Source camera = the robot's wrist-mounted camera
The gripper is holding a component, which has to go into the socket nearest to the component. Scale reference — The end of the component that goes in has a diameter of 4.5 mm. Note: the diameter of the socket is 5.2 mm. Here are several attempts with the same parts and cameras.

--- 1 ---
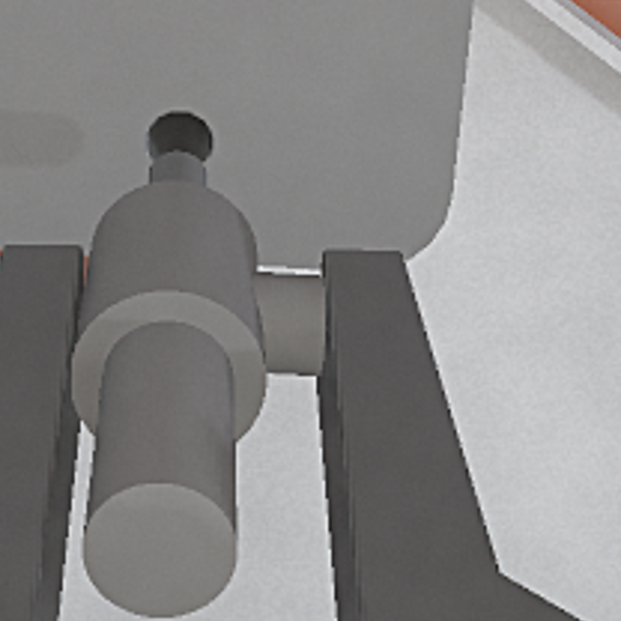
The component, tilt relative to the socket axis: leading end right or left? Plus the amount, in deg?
0 degrees

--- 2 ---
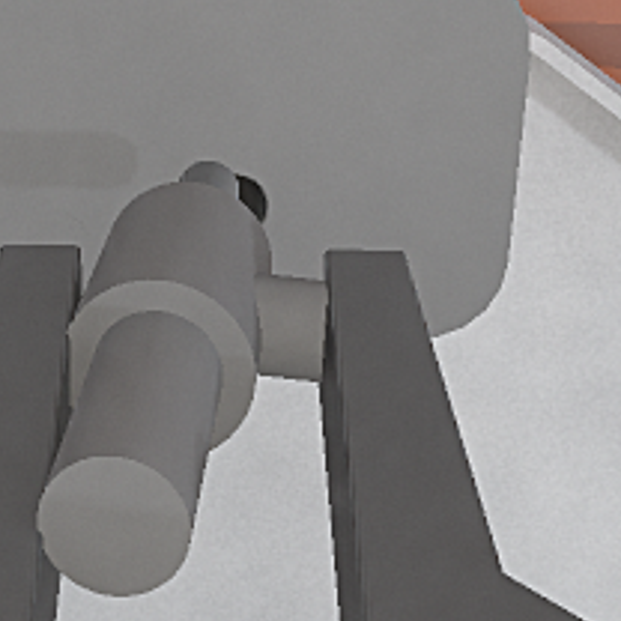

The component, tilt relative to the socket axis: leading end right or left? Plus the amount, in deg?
6 degrees right

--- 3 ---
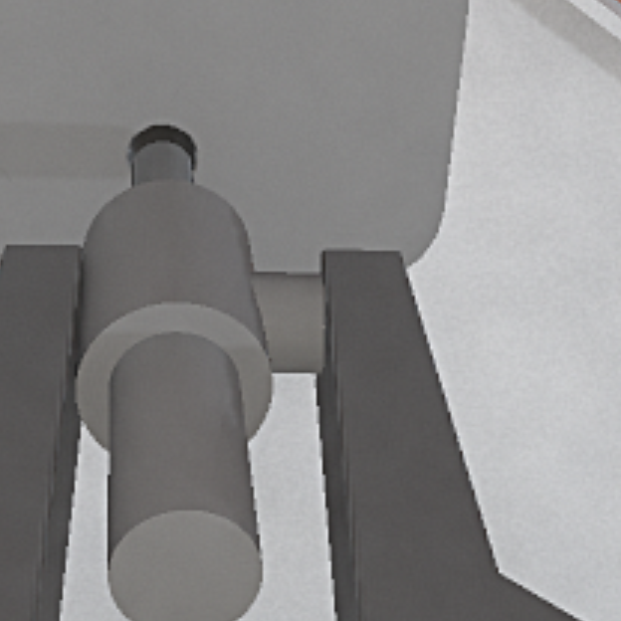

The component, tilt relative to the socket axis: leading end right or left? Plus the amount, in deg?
3 degrees left

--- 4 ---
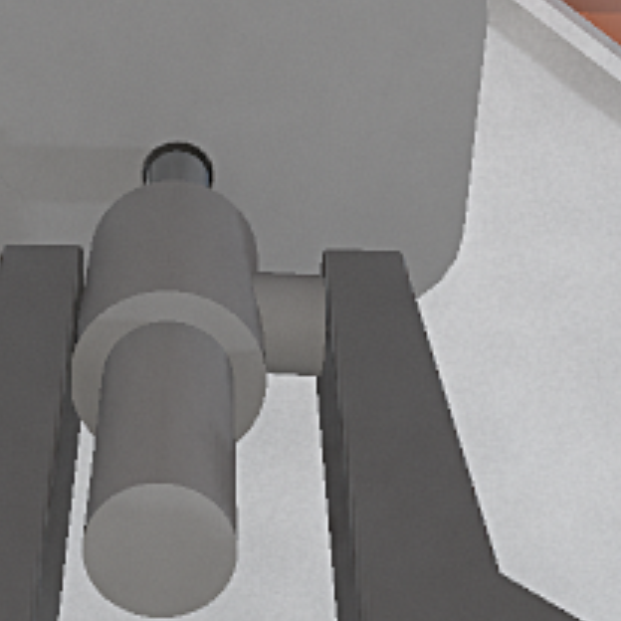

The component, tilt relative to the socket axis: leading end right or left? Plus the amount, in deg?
0 degrees
